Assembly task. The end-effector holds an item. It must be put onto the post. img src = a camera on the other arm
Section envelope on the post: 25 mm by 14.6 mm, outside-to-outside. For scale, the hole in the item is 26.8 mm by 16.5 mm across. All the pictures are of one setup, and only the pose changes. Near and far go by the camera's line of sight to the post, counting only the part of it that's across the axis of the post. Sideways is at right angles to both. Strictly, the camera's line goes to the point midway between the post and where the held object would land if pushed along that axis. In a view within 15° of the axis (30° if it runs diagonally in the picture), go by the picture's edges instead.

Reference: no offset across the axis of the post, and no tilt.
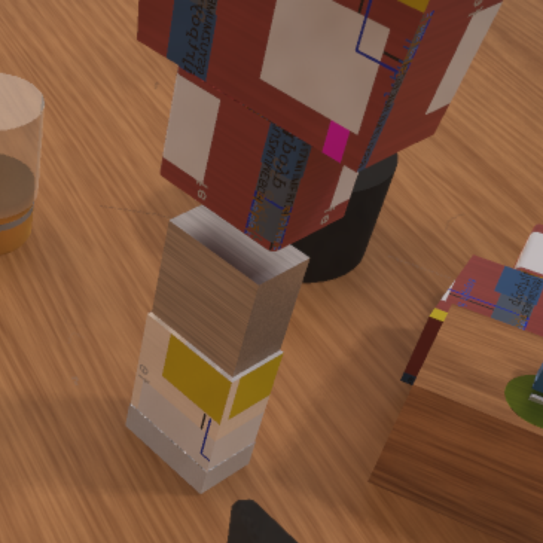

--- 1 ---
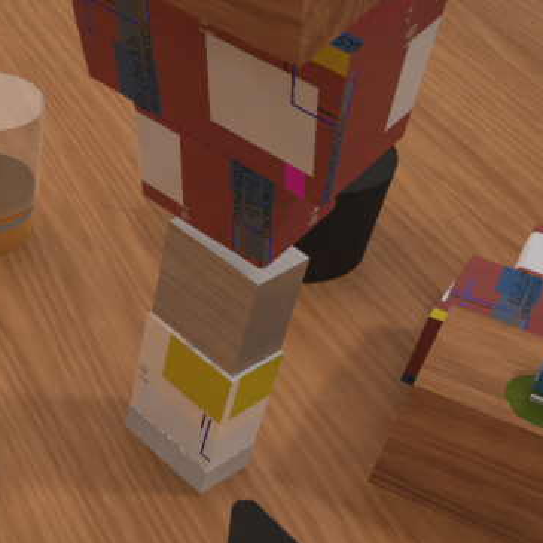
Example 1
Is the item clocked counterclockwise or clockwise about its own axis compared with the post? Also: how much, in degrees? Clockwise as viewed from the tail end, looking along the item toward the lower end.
4 deg counterclockwise
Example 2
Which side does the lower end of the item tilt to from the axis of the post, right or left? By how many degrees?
9 deg right
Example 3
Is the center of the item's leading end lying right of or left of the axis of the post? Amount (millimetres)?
2.3 mm left
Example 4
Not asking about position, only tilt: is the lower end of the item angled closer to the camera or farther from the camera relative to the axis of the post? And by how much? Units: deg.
14 deg farther
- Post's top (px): [238, 238]
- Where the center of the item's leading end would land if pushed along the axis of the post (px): [223, 249]

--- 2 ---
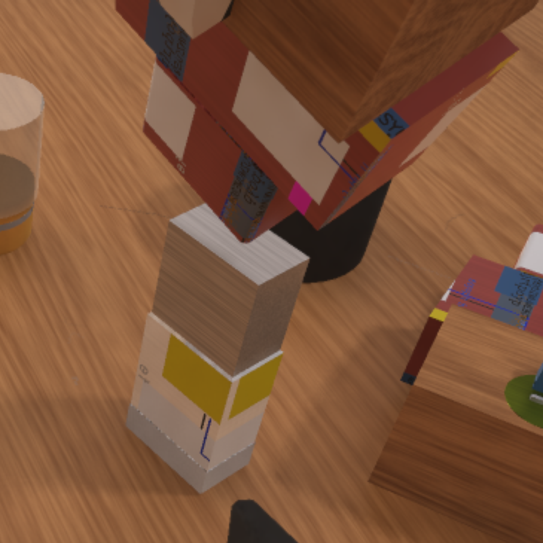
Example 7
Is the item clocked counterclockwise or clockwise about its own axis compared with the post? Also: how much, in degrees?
1 deg clockwise
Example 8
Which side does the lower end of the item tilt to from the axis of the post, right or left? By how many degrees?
4 deg left
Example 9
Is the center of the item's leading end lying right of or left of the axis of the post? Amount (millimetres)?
4.6 mm left
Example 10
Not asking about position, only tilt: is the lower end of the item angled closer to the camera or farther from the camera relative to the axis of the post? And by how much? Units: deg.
26 deg farther
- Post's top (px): [238, 238]
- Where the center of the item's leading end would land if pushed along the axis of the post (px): [214, 238]

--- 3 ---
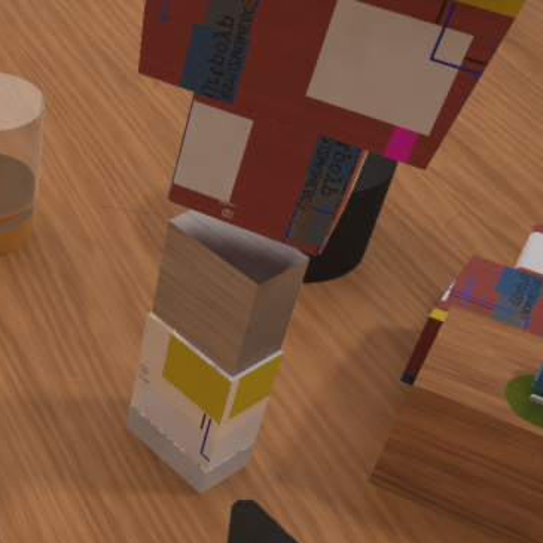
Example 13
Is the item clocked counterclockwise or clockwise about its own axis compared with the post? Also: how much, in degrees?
25 deg counterclockwise
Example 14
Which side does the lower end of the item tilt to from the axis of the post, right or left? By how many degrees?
3 deg left
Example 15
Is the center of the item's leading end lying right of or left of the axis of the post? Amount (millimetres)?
1.8 mm right
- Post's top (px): [238, 238]
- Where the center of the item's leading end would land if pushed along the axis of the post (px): [248, 236]

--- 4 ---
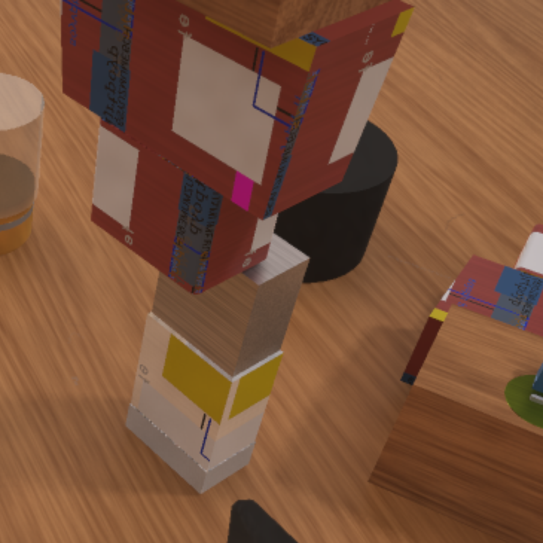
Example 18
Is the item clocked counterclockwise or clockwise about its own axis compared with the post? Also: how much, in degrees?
0 deg
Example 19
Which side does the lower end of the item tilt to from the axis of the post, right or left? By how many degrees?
1 deg right
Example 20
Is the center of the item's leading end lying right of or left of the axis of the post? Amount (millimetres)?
11.9 mm left
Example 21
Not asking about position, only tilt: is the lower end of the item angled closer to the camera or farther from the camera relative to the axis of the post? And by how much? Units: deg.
1 deg closer
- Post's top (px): [238, 238]
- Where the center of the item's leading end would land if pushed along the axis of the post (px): [176, 240]

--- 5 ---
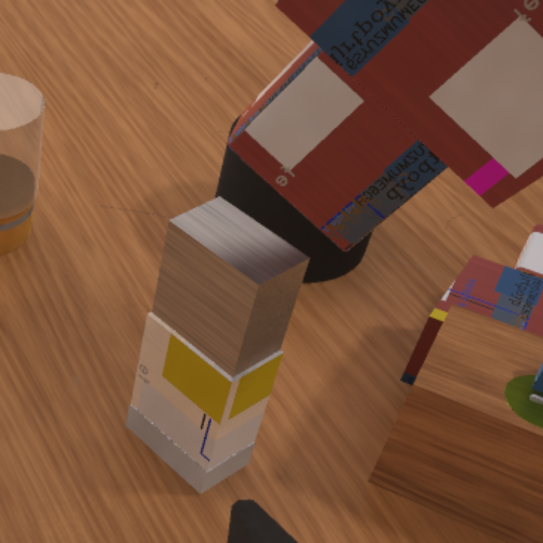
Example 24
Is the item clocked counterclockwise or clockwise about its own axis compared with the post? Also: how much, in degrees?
29 deg counterclockwise
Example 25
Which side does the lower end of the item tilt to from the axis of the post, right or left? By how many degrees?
31 deg left
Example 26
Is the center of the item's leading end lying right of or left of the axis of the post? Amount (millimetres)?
7.3 mm right
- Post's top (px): [238, 238]
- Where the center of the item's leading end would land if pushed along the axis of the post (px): [278, 232]

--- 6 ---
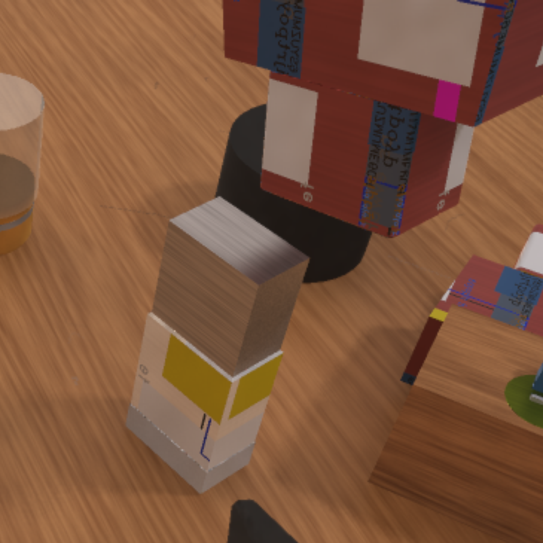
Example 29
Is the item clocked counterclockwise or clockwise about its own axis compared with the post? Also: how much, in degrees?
0 deg
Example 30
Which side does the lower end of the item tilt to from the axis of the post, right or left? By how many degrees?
9 deg right
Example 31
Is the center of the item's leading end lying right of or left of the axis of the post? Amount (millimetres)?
19.3 mm right
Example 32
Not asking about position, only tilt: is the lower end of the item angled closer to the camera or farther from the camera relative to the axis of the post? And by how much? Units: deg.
8 deg closer
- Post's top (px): [238, 238]
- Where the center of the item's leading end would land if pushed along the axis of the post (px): [337, 249]
